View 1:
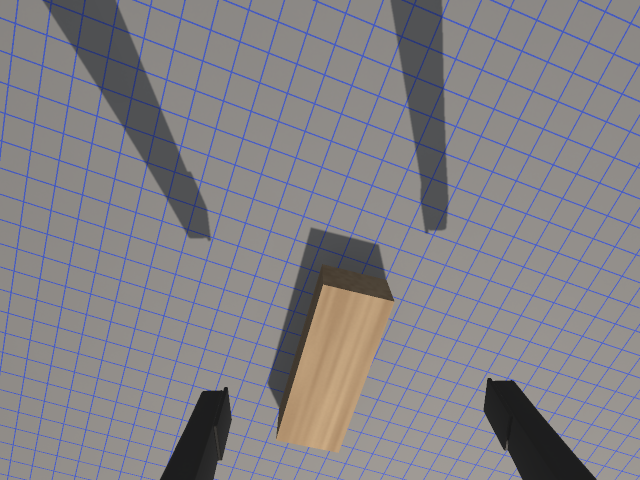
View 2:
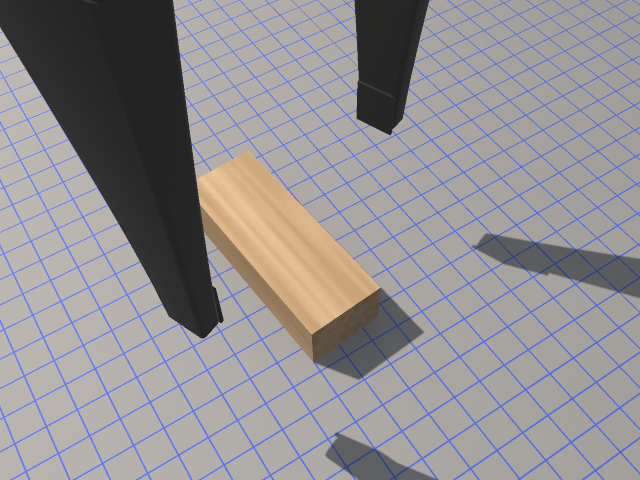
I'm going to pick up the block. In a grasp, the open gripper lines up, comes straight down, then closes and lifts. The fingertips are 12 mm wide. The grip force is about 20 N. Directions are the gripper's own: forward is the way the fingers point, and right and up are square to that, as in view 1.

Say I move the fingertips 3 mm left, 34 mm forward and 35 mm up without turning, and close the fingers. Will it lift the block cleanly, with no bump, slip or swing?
No

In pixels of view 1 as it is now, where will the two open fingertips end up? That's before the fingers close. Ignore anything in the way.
(229, 249) and (449, 242)
